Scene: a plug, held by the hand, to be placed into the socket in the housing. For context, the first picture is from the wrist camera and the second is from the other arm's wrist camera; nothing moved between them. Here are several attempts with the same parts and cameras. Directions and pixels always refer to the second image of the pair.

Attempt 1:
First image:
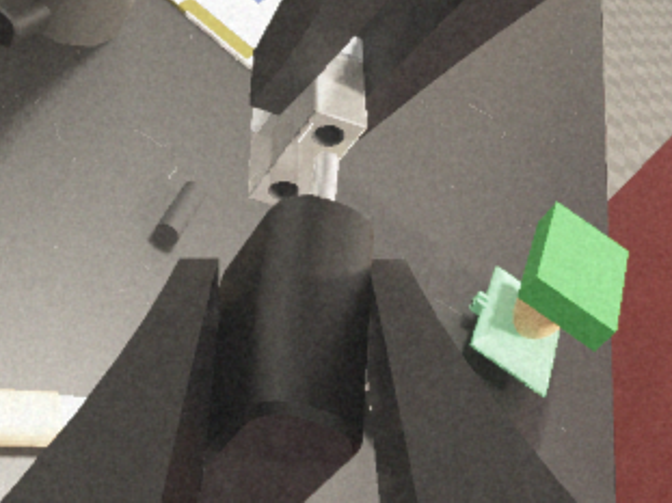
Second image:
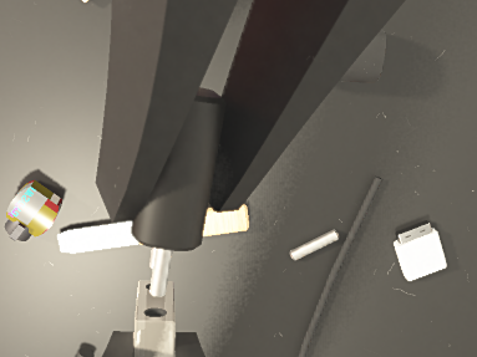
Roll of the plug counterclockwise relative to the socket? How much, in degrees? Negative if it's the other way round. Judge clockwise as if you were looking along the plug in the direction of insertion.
2

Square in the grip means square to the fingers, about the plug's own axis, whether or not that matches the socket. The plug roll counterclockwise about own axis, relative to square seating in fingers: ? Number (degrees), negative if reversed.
-25

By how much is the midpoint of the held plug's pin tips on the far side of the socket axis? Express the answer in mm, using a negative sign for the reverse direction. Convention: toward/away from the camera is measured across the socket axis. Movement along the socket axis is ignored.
0

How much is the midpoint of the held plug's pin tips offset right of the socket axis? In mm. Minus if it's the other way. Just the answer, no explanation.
0

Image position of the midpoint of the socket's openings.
(155, 298)

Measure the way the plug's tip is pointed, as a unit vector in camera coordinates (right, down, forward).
[-0.16, 0.96, 0.24]

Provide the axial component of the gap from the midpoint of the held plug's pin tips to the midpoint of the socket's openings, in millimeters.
6

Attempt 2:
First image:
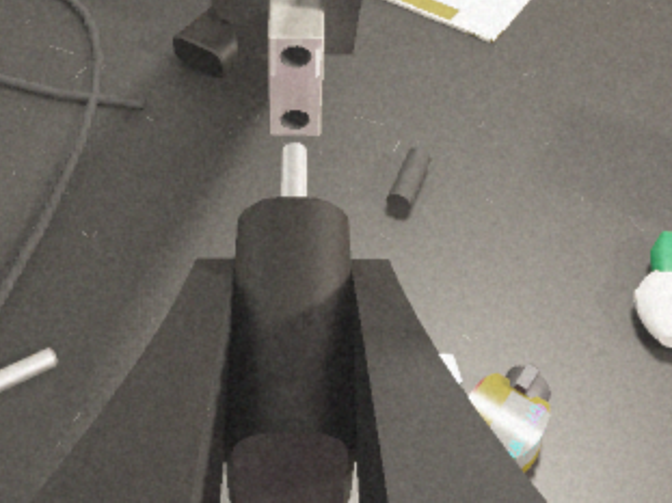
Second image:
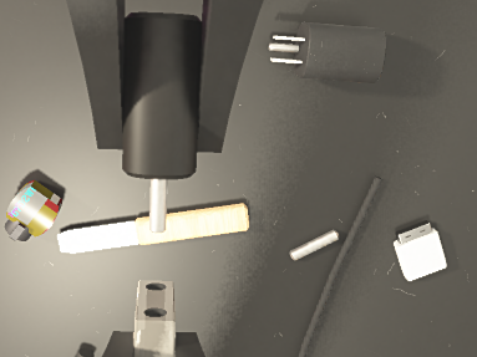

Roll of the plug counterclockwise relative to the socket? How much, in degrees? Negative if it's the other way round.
0

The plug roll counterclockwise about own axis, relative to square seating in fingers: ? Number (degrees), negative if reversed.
0

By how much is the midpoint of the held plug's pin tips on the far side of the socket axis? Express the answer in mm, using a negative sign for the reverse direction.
0

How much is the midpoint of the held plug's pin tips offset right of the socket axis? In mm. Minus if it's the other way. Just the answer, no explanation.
0

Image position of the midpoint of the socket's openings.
(155, 298)

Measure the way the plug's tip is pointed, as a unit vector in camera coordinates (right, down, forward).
[-0.04, 0.97, 0.22]

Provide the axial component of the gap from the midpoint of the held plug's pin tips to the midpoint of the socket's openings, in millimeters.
23

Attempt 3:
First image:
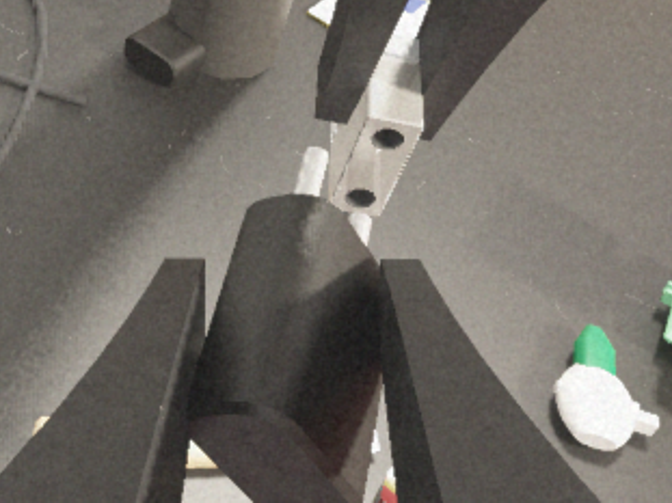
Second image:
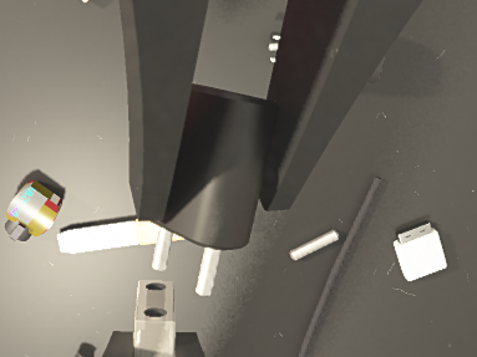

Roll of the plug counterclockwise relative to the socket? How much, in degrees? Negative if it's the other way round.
41

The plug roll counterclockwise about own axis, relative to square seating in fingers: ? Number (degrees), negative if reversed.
28

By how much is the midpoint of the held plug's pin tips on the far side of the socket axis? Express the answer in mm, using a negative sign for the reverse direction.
-1

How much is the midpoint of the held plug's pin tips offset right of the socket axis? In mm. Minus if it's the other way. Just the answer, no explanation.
7

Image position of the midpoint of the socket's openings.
(155, 298)

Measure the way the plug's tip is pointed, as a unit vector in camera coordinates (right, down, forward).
[-0.20, 0.96, 0.20]

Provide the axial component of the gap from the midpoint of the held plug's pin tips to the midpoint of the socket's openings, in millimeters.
6
